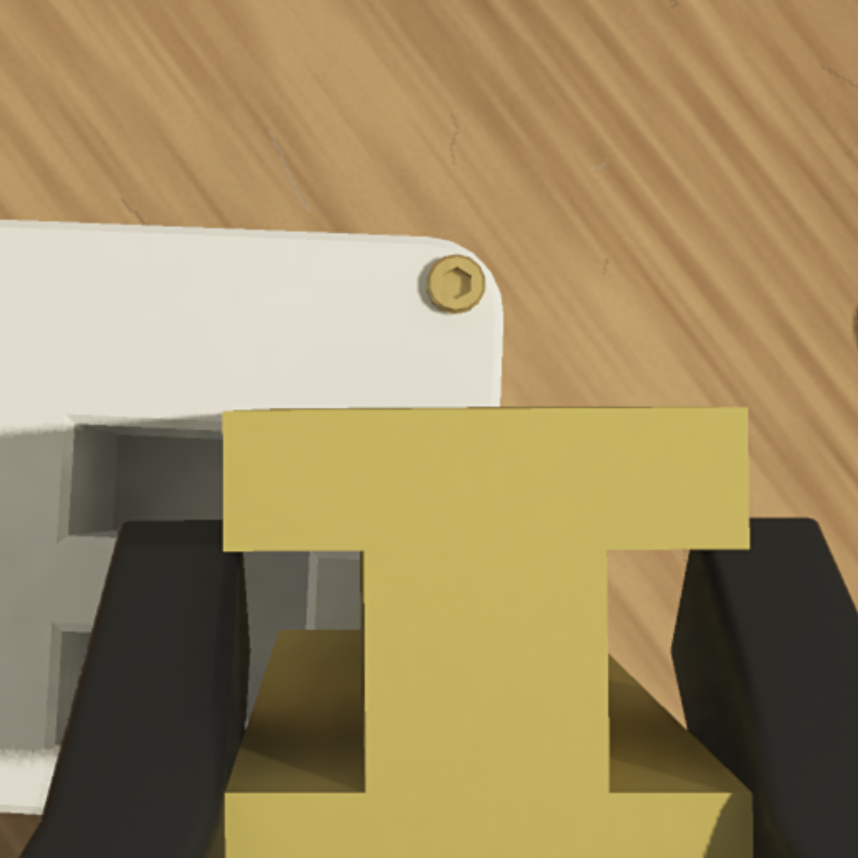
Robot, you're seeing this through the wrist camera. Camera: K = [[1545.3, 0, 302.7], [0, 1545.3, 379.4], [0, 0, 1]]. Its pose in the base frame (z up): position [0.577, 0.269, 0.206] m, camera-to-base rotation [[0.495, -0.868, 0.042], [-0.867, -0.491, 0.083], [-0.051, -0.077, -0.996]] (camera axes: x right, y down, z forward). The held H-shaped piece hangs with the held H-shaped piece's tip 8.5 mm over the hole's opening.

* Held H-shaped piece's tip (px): (430, 558)
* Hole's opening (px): (222, 592)
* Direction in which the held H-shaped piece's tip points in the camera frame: [0.03, 0.02, 1.00]
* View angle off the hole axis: 7°
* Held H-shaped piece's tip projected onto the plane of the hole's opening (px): (427, 555)
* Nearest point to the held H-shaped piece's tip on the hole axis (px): (214, 597)

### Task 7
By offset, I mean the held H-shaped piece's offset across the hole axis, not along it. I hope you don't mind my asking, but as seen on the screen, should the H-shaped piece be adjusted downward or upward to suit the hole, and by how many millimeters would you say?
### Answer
Downward, 4.0 mm

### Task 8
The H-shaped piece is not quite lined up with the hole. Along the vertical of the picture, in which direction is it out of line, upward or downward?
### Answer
Upward

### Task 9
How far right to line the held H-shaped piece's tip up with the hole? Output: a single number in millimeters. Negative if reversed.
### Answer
-22.6

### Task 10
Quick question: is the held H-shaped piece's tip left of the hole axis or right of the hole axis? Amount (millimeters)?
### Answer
Right, 22.6 mm

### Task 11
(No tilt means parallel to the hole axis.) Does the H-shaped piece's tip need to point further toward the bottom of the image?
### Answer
Yes

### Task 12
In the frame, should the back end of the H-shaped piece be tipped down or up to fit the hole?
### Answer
up

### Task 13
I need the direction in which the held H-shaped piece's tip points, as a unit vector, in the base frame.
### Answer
[0.04, 0.05, -1.00]

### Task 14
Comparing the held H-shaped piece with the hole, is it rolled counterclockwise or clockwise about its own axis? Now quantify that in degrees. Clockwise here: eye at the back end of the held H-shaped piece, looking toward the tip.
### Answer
Counterclockwise, 3°

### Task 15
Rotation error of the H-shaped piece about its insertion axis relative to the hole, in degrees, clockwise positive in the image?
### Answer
-3

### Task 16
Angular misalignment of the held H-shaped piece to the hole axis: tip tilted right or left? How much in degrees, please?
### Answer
Left, 1°

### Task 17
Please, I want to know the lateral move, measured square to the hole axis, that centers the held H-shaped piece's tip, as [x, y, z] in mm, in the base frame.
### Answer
[-14.7, 17.6, 0.0]

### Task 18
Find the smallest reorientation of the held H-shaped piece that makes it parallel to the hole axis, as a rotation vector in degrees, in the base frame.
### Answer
[-3, 2, 0]
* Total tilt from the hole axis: 4°
